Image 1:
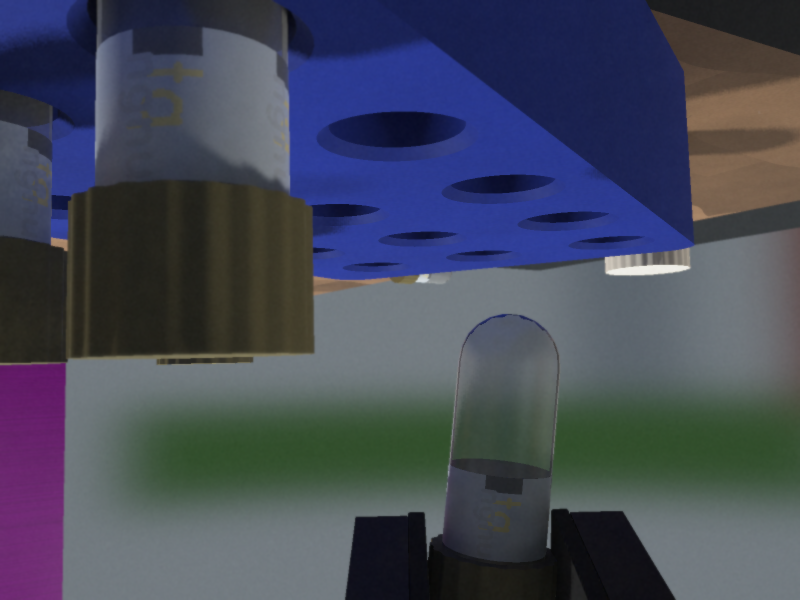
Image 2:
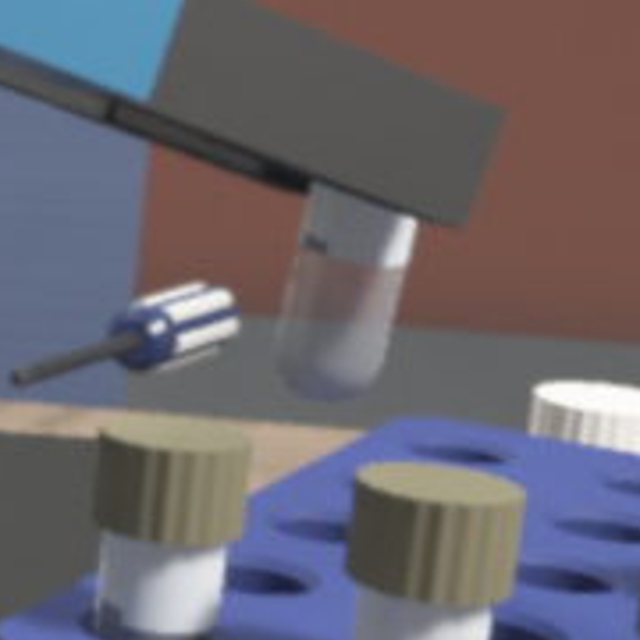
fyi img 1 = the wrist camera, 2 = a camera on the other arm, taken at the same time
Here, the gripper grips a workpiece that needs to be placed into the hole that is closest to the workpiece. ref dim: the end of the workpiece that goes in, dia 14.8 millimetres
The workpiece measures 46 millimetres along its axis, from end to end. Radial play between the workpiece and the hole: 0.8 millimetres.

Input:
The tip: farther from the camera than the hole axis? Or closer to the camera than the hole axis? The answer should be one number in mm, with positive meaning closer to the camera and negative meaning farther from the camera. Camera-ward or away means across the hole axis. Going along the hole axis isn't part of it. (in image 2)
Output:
3.4
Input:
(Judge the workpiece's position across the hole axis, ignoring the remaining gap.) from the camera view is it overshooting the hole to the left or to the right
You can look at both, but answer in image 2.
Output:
to the left
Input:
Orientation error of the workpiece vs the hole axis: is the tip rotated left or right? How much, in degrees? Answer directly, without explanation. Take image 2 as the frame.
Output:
6° left
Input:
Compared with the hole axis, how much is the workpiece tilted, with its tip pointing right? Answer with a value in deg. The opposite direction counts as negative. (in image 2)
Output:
-6
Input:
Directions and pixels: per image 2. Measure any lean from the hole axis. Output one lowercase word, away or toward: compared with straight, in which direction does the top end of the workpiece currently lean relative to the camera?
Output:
toward
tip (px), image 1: [513, 314]
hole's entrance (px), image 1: [502, 190]
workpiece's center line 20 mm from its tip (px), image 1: [501, 451]
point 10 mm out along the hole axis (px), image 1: [505, 253]
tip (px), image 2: [317, 398]
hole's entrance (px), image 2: [329, 526]
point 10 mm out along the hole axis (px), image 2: [338, 461]
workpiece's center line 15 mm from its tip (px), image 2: [340, 300]
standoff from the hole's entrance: 19.8 mm
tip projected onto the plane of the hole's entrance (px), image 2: [301, 528]
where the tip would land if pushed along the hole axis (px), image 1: [508, 182]
